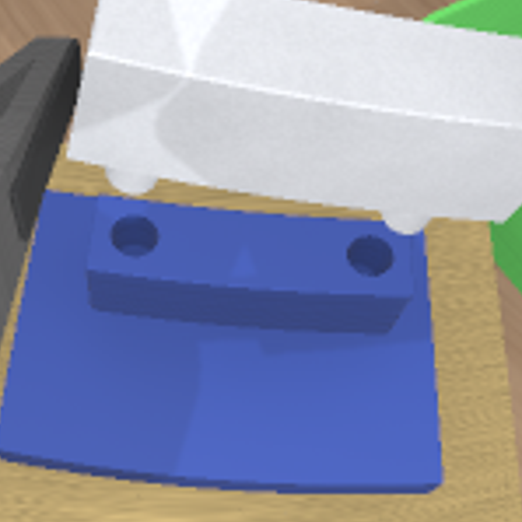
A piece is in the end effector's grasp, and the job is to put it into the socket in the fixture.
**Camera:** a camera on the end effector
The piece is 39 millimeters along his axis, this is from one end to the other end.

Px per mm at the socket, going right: 5.4
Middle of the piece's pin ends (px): (270,198)
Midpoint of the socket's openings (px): (253,248)
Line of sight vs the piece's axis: 33°

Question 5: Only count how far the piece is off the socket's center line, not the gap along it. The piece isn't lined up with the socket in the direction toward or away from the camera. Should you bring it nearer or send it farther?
Farther

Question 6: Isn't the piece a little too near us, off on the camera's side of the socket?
Yes
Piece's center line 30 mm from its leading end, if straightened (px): (297,90)
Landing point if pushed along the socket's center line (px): (252,273)
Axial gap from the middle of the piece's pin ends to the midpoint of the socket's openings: 3.0 cm
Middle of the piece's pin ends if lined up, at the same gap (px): (271,169)

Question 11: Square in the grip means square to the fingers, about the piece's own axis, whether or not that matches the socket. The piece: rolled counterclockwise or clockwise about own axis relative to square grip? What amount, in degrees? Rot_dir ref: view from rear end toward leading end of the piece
0°
